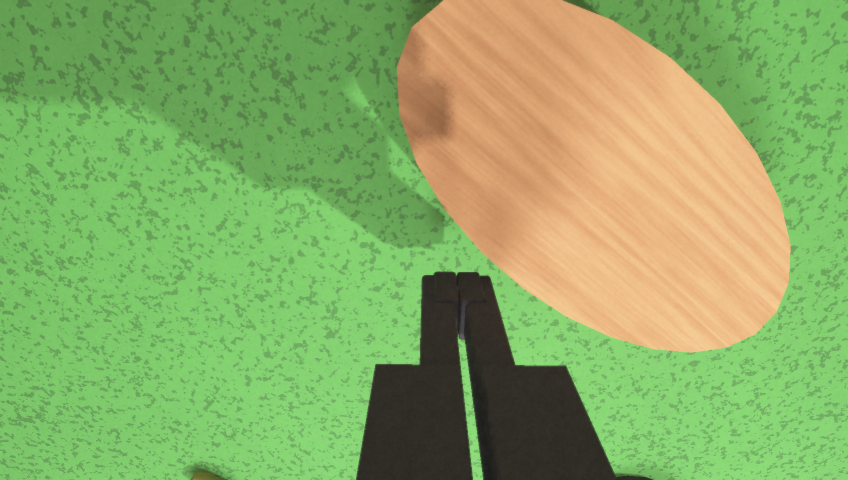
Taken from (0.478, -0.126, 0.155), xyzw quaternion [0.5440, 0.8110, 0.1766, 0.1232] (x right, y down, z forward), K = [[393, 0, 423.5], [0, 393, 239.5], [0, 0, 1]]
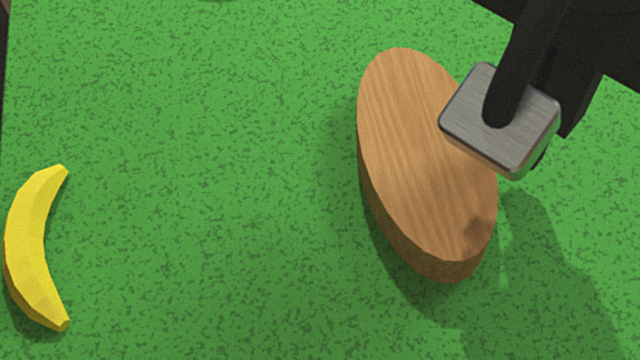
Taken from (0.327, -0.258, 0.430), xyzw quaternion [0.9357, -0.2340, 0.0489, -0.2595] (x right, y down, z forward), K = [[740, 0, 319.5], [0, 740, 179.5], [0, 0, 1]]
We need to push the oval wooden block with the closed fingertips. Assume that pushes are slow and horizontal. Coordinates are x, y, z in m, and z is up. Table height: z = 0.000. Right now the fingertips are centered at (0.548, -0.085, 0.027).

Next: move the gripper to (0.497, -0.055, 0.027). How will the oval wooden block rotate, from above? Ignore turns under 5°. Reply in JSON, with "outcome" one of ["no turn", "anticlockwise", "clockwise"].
{"outcome": "no turn"}
